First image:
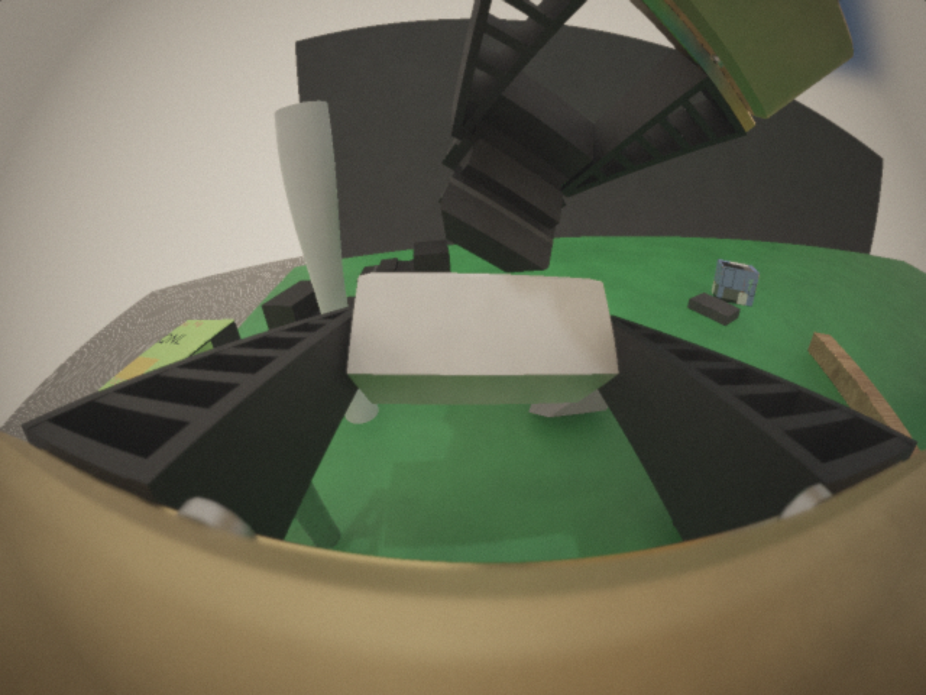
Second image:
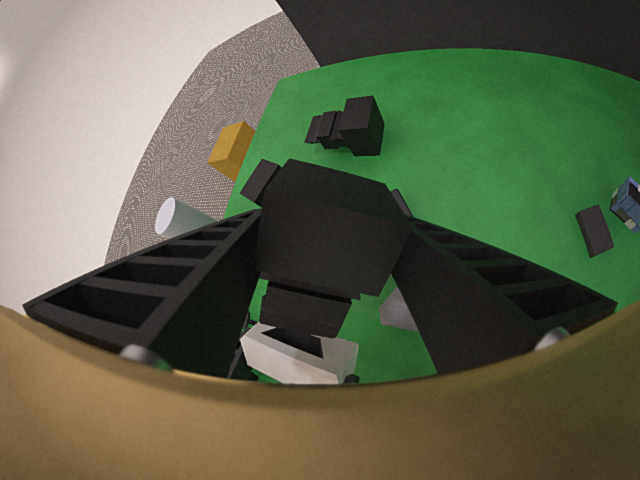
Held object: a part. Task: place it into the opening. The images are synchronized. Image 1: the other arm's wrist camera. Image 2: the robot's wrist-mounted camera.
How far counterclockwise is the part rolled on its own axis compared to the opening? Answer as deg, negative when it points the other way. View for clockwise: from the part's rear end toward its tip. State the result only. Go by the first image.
25
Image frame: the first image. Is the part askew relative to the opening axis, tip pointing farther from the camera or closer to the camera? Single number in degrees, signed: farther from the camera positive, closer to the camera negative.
-2
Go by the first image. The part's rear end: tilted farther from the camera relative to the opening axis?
Yes
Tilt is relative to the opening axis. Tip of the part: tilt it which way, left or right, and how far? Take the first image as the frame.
16° to the right
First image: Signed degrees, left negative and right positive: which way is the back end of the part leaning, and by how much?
+16°
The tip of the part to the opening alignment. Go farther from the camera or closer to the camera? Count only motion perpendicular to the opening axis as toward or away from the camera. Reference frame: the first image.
Farther
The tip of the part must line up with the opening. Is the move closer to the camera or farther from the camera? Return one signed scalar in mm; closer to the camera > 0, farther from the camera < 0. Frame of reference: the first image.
-2.2
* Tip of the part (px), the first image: (486, 248)
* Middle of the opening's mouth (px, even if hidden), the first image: (472, 299)
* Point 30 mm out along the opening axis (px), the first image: (470, 217)
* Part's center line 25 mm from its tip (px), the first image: (503, 192)
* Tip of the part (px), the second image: (298, 323)
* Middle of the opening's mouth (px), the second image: (295, 338)
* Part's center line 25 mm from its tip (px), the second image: (309, 287)
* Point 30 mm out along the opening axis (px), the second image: (292, 294)
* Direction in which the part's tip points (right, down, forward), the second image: [-0.24, 0.83, 0.50]
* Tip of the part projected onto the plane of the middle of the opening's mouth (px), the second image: (299, 344)
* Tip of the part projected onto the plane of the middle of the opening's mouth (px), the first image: (489, 294)
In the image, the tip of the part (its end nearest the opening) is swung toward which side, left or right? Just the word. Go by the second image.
left
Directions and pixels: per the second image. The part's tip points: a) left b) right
a
